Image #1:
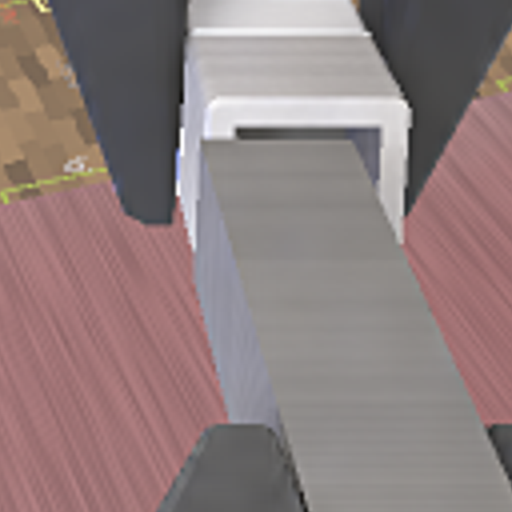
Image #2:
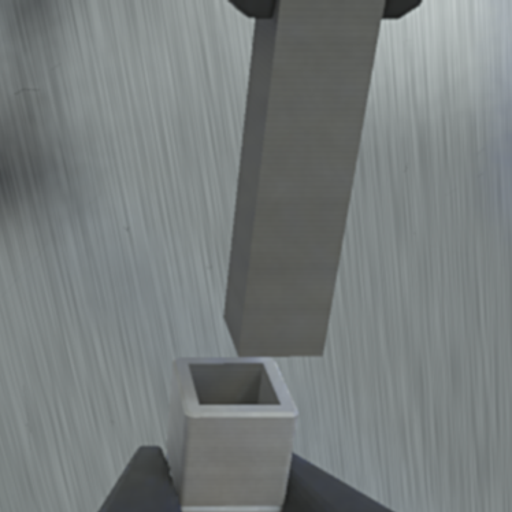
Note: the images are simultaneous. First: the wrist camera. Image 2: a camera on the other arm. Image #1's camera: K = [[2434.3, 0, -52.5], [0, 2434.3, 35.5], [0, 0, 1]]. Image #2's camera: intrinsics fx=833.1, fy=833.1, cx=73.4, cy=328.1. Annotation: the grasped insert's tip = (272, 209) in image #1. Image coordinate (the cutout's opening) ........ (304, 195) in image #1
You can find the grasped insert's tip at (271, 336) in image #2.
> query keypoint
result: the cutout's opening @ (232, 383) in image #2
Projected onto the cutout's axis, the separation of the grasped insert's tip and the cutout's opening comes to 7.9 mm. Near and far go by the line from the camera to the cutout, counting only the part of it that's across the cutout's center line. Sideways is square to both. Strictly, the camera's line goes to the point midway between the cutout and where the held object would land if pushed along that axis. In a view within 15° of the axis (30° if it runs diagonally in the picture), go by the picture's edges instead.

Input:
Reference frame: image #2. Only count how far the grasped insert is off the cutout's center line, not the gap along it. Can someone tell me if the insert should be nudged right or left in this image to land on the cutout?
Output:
It should be nudged left.

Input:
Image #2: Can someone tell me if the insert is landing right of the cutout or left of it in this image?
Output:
It's landing right of it.
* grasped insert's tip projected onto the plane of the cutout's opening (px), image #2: (263, 393)
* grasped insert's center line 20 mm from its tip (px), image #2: (293, 170)
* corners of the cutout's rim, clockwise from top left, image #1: (233, 126), (382, 126), (373, 263), (227, 263)
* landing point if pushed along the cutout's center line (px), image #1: (256, 163)

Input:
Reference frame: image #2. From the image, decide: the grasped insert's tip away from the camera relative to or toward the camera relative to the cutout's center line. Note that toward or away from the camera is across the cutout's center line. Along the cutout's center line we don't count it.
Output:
toward

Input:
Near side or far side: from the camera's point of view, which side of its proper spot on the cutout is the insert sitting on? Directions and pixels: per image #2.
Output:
Near side
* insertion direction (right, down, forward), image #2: [-0.01, 0.88, 0.48]
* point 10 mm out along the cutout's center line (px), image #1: (327, 256)
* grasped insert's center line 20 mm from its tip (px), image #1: (320, 349)
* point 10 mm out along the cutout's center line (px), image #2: (241, 311)
